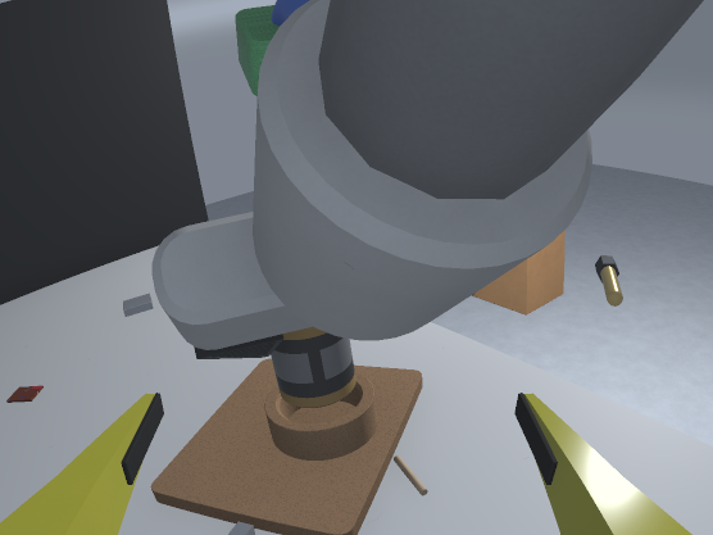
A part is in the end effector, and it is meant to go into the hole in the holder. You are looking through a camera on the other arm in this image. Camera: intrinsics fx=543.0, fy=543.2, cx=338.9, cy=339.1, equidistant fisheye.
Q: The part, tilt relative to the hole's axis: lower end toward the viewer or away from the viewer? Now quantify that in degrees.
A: 0°
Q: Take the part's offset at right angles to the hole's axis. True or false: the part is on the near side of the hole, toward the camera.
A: True
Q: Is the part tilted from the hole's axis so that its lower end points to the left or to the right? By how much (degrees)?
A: 1° right
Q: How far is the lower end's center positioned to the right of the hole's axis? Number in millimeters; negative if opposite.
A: 0.7
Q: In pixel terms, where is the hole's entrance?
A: (318, 397)
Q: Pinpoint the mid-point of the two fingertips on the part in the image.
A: (305, 336)
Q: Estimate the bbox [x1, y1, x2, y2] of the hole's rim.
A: [278, 375, 359, 421]
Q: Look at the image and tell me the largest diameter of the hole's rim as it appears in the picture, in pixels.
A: 81
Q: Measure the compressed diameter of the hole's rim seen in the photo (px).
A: 44
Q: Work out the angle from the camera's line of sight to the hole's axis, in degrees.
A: 57
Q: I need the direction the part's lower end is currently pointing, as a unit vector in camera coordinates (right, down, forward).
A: [0.15, 0.87, 0.46]
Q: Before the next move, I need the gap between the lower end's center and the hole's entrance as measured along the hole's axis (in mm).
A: 8.6
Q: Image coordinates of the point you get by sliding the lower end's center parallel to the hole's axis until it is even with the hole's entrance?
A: (320, 399)
